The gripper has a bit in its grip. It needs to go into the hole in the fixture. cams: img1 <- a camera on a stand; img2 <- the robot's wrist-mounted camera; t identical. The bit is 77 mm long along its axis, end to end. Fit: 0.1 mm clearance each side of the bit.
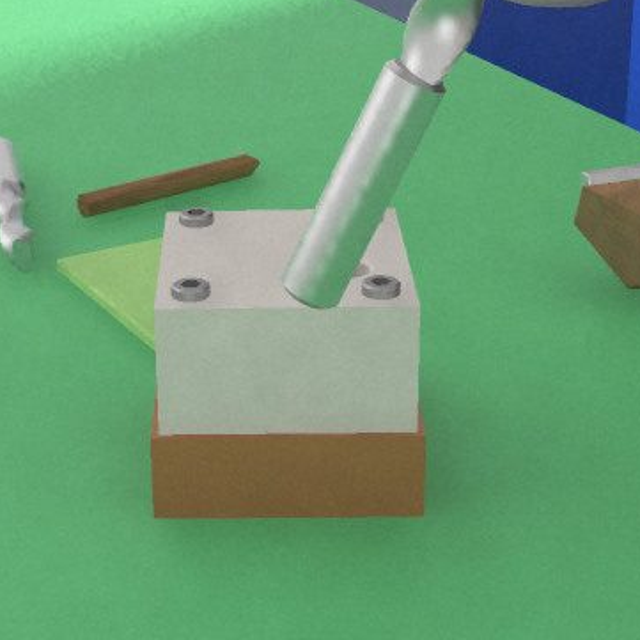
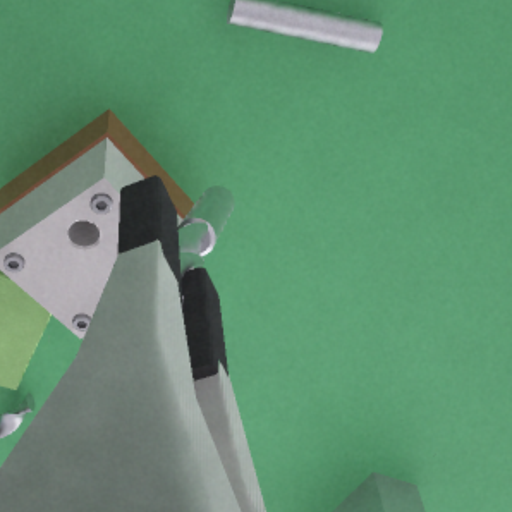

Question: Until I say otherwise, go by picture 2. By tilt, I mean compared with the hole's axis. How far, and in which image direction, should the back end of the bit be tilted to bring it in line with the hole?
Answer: 13° to the right

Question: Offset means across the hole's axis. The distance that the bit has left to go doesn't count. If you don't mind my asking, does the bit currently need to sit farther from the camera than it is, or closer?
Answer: farther

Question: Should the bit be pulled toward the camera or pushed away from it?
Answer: pushed

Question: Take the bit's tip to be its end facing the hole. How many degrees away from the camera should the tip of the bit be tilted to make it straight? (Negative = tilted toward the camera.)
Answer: -21°

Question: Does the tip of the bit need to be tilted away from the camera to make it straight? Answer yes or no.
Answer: no

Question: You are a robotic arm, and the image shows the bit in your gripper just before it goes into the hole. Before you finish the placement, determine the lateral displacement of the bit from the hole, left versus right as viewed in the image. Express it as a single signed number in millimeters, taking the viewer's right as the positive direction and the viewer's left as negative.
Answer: +35.5 mm
